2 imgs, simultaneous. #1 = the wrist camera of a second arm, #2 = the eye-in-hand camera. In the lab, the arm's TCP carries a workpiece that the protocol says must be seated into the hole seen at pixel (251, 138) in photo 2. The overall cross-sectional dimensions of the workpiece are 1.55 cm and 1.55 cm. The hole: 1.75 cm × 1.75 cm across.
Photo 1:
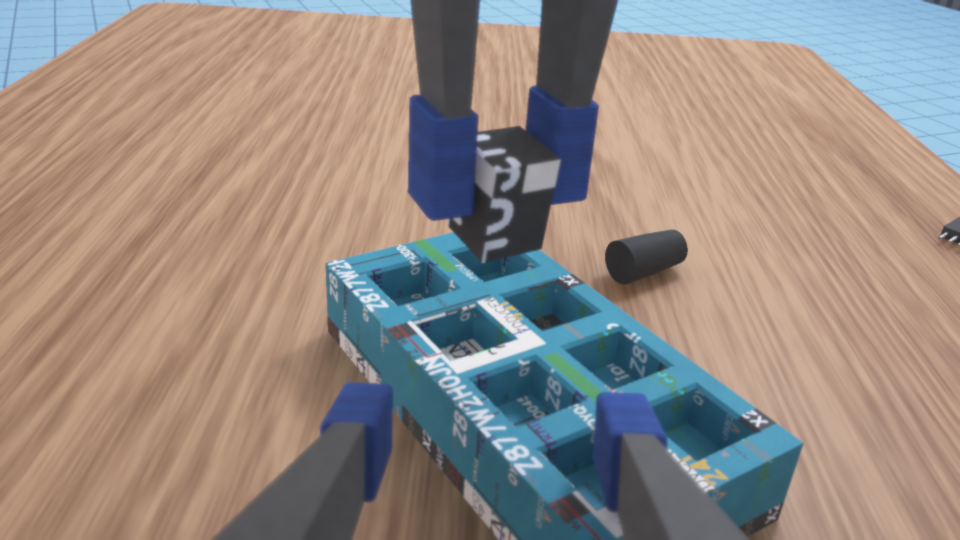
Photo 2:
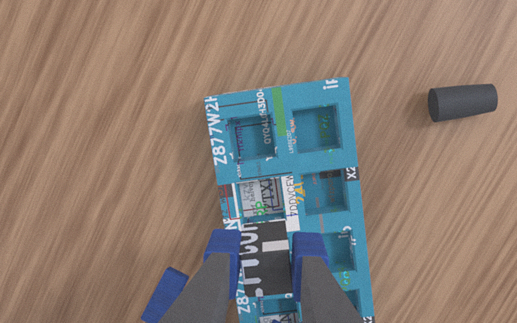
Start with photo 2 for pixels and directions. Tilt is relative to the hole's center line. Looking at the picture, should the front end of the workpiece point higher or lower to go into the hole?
lower
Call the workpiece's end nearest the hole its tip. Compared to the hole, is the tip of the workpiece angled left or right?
Left.
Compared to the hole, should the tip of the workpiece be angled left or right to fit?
Right.
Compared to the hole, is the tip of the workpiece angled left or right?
Left.
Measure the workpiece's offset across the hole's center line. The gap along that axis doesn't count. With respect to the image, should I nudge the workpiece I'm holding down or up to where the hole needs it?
up
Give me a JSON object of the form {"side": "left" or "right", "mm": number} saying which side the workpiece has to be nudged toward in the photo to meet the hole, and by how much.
{"side": "left", "mm": 6.2}
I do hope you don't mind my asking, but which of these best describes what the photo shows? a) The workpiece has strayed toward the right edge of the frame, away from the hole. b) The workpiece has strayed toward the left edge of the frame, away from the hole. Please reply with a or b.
a
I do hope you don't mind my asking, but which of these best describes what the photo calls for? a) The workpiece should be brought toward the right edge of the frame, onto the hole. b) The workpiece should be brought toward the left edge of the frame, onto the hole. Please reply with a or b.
b
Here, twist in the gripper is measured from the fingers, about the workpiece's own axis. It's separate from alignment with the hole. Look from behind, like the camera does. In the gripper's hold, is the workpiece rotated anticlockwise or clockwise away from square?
It's rotated anticlockwise by 8 degrees.
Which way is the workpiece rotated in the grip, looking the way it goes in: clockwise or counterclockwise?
counterclockwise
